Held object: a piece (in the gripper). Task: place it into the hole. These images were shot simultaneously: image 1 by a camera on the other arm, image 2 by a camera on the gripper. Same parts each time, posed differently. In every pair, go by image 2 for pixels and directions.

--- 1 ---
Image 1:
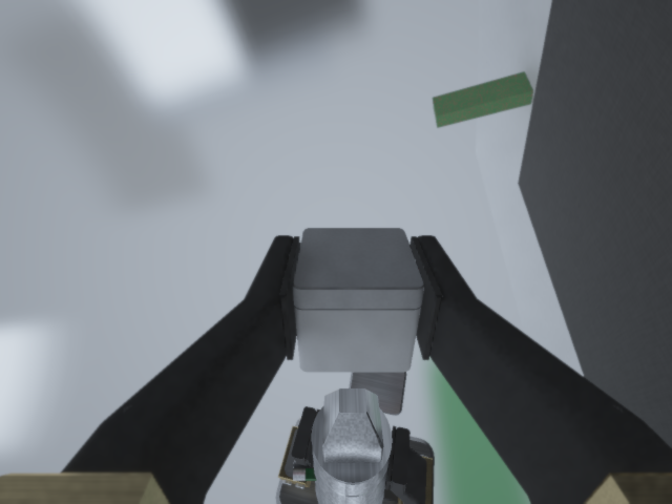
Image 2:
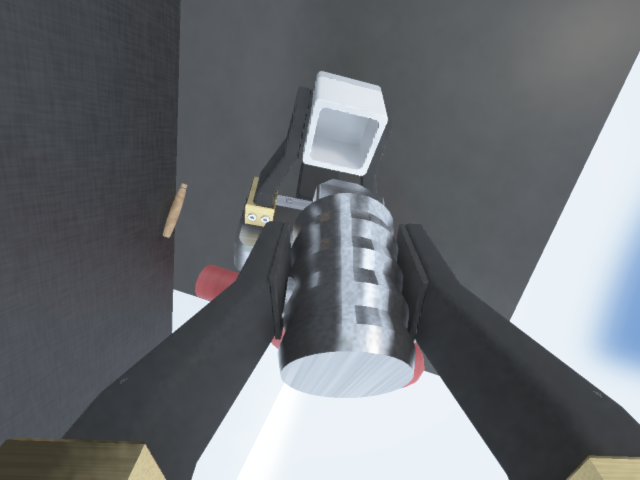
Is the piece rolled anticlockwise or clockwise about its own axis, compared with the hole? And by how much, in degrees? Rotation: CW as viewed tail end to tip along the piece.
0.0 degrees
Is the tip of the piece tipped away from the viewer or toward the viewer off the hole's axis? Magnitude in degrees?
0.2 degrees toward
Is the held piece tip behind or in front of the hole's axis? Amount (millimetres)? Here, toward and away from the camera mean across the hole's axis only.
0.8 mm behind
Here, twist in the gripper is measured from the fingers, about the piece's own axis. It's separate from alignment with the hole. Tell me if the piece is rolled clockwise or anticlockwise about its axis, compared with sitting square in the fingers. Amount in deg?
13.2 degrees clockwise
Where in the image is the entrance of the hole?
(342, 141)
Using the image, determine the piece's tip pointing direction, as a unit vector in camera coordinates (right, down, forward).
[0.03, -0.76, 0.65]
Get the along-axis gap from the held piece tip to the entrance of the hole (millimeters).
34.8

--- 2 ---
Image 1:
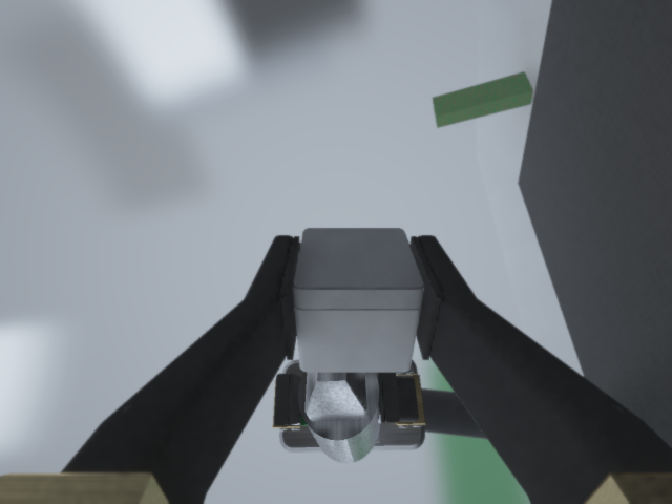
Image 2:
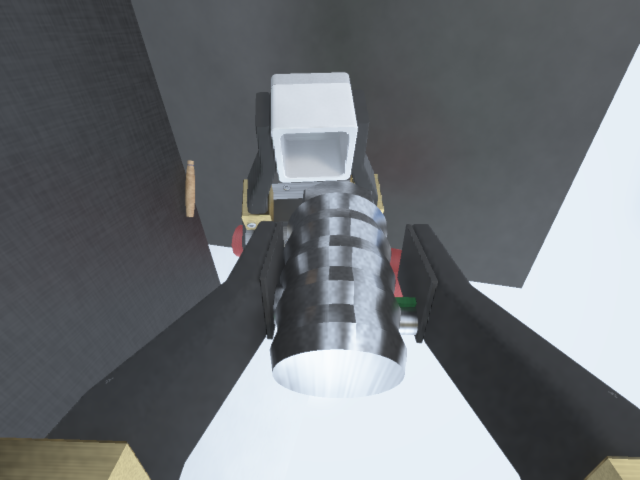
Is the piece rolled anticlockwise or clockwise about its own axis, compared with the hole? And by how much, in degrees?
0.4 degrees anticlockwise
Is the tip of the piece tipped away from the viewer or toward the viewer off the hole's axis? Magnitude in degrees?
15.8 degrees away
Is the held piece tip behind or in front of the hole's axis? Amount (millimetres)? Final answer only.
0.5 mm in front
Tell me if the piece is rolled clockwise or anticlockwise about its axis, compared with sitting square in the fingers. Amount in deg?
0.7 degrees clockwise
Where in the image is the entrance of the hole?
(314, 157)
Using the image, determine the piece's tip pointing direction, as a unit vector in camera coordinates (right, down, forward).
[0.03, -0.75, 0.66]
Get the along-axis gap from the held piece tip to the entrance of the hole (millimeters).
18.6
